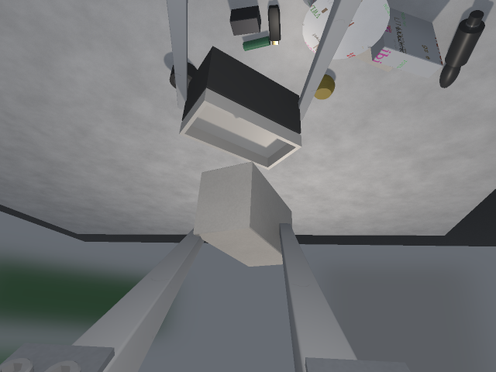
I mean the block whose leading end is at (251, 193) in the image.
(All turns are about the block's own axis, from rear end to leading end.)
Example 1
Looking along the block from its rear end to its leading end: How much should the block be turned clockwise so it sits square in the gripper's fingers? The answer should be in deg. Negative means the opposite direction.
22
